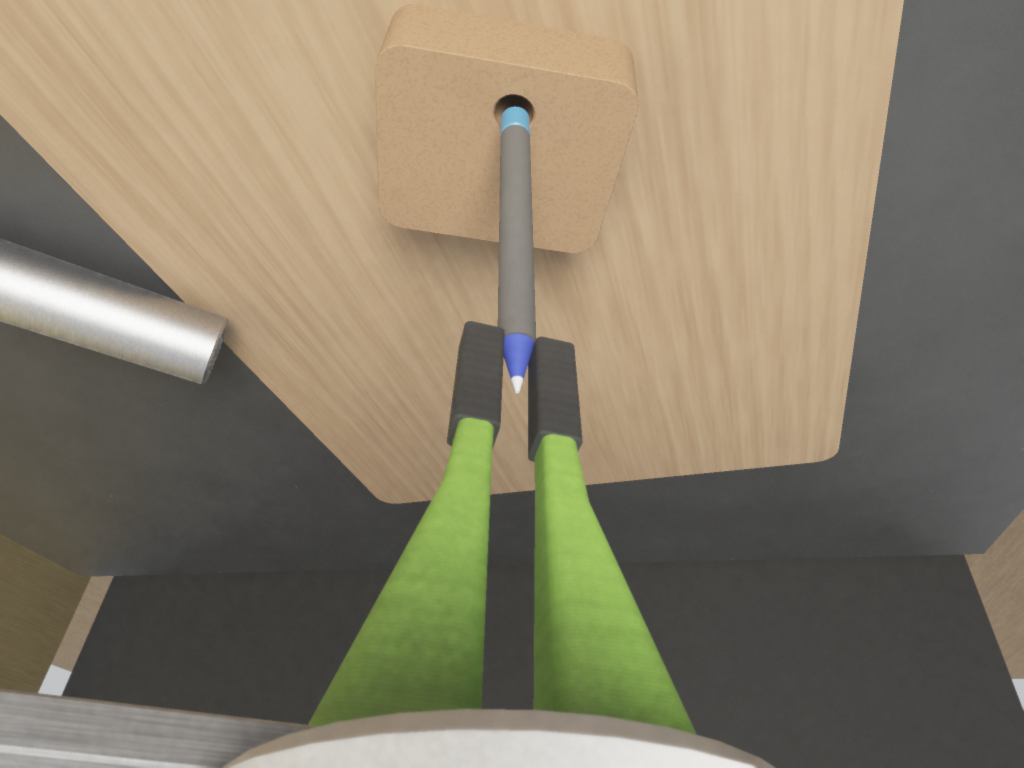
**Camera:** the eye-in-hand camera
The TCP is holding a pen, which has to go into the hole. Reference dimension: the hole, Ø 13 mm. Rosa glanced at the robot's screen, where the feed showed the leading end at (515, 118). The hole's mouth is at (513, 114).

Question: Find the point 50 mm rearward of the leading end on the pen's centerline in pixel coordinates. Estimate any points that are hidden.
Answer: (515, 218)

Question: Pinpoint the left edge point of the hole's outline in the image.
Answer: (494, 112)

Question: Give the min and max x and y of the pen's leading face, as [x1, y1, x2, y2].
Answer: [503, 107, 526, 128]

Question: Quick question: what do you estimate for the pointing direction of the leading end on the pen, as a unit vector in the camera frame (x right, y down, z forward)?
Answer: [0.00, -0.80, 0.60]

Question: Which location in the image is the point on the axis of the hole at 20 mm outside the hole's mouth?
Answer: (510, 149)

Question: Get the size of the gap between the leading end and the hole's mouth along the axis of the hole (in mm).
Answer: 3 mm

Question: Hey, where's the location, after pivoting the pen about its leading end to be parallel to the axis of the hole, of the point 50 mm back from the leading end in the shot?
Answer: (505, 216)

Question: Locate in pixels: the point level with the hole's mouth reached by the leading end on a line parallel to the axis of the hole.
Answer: (515, 113)

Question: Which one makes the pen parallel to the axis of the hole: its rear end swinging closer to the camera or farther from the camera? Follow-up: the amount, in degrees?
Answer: Closer, 1°

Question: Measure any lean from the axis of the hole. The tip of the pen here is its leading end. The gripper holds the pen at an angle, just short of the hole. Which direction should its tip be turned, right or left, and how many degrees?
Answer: Right, 3 degrees

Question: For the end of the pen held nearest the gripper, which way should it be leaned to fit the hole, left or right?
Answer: left
